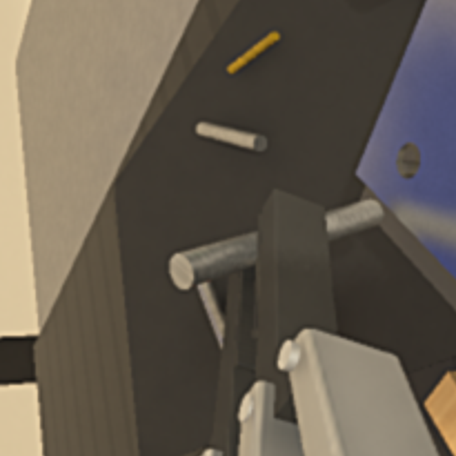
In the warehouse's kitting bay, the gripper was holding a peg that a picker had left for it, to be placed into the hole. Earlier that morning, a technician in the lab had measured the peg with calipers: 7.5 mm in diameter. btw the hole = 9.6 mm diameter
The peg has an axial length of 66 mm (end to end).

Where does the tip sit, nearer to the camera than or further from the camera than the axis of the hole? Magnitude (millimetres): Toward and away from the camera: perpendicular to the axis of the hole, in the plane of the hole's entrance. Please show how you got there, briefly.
Tip at [371, 213], hole at [408, 160]
Gap along the axis ≈ 3.4 mm
Pushed straight in, it lands at [381, 213]
Its miss has a component of 22.7 px further from the camera
Scale that way ≈ 2.41 px/mm
Offset = 22.7 / 2.41 = 9.4 mm
Answer: further, 9.4 mm
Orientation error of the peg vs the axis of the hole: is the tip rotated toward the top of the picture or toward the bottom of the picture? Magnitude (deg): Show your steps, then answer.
Tip at [371, 213]
50 mm back along its center line: [238, 254]
If it were straight, that would be at [202, 205]
The difference has a component of 42.5 px toward the bottom of the picture
At about 4.36 px/mm, that's 42.5 / 4.36 = 9.7 mm
Its back end leans asin(9.7 / 50) = 11° that way, so its tip points toward the top of the picture
Answer: up, 11 deg
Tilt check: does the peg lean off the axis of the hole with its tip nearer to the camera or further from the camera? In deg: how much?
further, 17 deg
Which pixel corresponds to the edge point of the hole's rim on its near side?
[420, 160]
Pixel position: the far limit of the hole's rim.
[396, 160]
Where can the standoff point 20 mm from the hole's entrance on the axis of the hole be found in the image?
[345, 154]
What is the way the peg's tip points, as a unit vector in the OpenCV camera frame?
[0.69, -0.17, 0.70]
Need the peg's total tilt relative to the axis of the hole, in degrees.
20 deg
